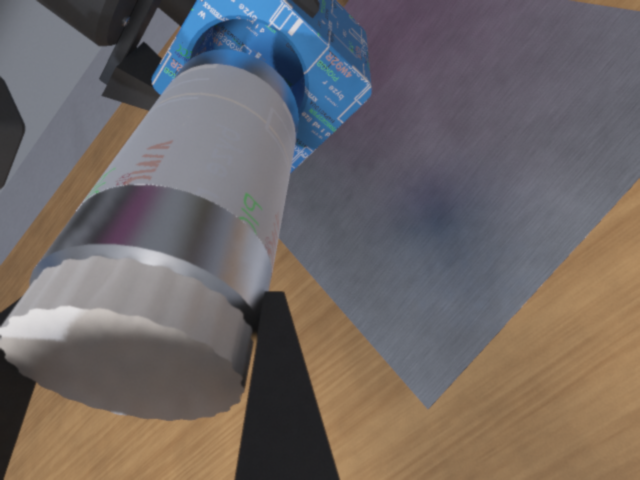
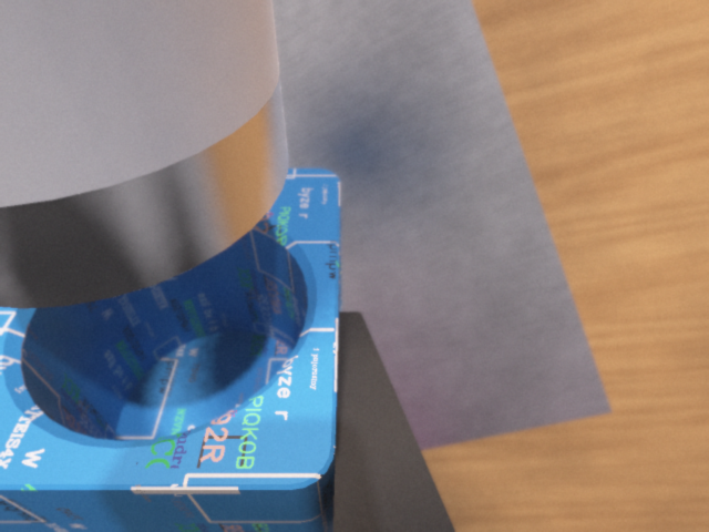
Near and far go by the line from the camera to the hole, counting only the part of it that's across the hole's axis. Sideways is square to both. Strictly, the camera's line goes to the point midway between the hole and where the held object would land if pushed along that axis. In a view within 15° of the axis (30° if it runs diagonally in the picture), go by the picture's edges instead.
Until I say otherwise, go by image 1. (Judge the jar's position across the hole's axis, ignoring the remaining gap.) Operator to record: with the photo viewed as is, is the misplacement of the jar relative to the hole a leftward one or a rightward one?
Rightward
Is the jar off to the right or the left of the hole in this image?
The right
